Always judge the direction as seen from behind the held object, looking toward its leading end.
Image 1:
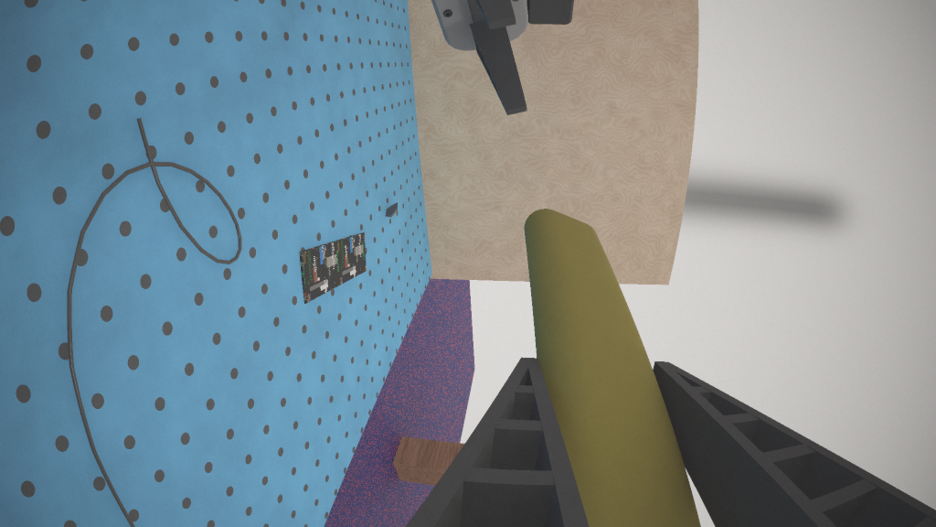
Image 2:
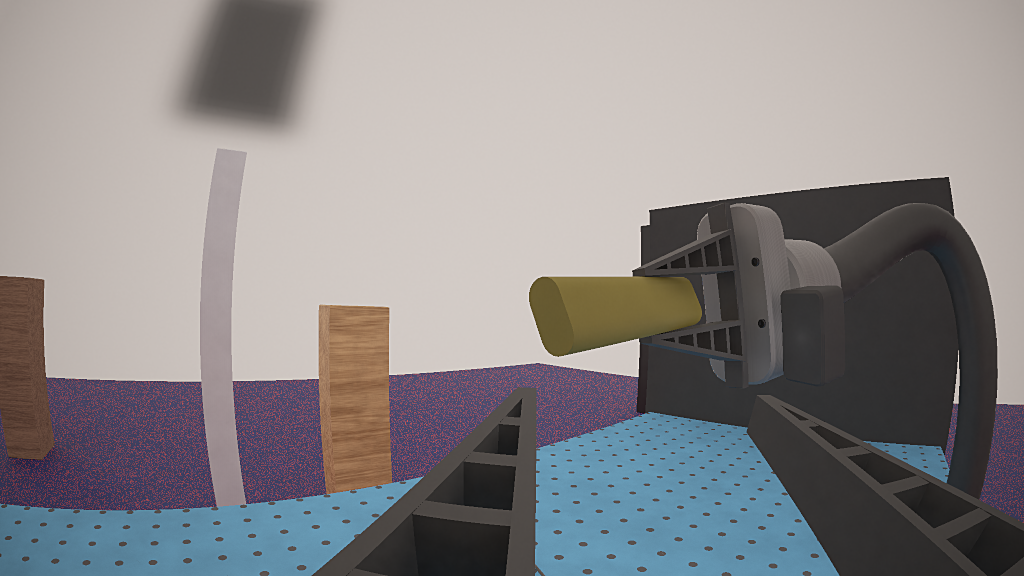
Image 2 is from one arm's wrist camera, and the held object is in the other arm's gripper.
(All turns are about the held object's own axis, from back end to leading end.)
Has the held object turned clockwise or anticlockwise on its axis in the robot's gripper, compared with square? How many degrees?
Clockwise, 18°
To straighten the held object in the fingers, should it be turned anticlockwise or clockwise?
Anticlockwise
